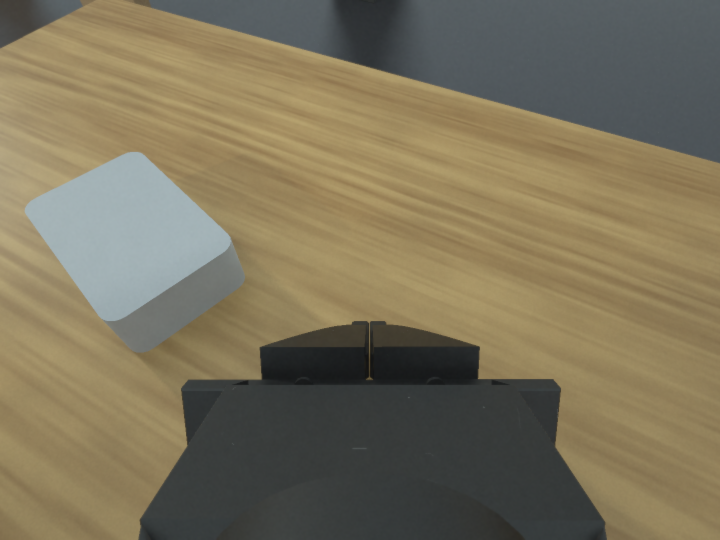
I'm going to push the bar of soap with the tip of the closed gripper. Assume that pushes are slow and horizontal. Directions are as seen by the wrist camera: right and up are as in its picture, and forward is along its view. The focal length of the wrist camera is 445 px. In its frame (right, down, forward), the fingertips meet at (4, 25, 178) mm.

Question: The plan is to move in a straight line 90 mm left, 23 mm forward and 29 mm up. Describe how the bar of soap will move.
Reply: It slides along with almost no turn.

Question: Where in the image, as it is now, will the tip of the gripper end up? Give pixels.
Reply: (169, 261)

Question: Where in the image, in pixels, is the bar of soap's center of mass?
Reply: (137, 243)

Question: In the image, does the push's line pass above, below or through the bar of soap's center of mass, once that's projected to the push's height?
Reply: Through it

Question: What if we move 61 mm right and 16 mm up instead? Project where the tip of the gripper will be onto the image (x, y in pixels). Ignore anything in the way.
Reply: (521, 291)
